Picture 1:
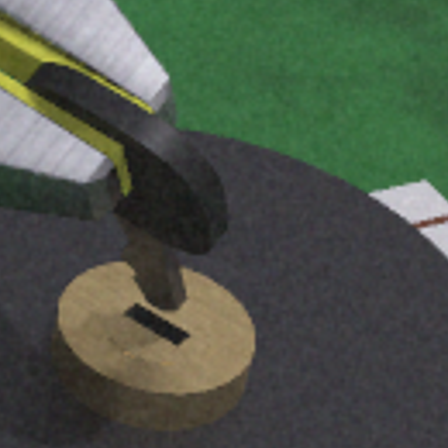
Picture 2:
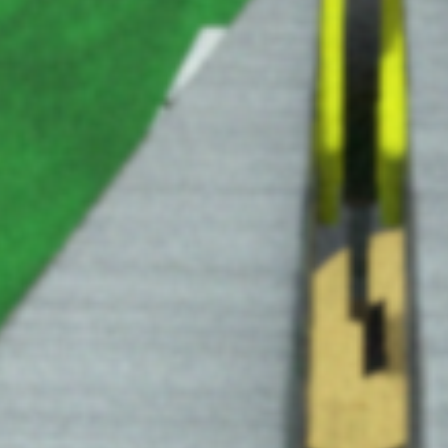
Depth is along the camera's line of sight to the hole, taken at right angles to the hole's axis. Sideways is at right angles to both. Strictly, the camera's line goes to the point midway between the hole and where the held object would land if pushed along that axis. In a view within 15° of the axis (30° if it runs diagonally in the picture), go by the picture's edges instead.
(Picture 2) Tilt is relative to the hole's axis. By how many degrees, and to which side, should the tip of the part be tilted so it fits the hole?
26° to the right
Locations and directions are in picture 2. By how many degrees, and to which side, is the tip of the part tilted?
26° to the left
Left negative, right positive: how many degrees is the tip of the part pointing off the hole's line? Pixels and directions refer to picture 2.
-26°
